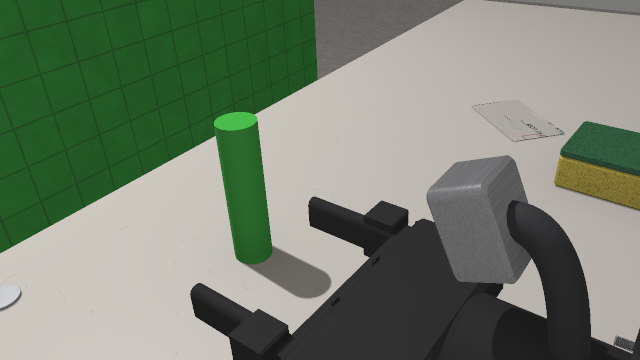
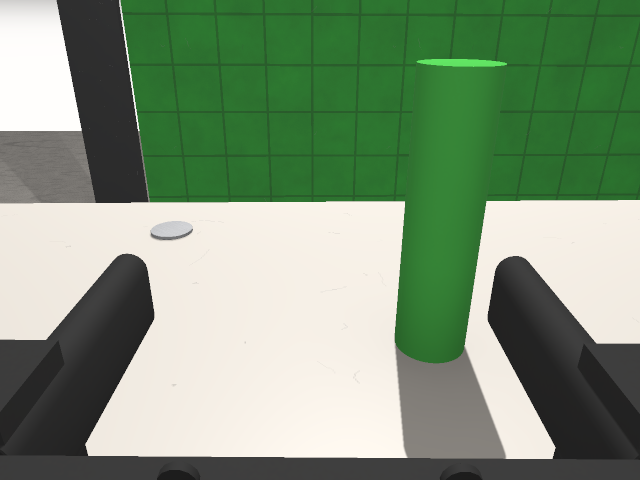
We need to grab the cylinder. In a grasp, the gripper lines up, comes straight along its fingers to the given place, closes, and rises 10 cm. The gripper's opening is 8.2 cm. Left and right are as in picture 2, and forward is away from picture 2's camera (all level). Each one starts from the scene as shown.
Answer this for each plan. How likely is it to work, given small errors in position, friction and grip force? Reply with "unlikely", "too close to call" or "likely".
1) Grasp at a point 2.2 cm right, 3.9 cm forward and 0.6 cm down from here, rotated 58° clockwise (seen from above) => unlikely
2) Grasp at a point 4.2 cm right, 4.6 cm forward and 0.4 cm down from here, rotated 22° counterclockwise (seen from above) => too close to call
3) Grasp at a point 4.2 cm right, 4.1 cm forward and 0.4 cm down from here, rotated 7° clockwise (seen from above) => unlikely
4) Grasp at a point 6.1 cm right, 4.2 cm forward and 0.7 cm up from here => unlikely
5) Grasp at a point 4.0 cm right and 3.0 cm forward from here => unlikely
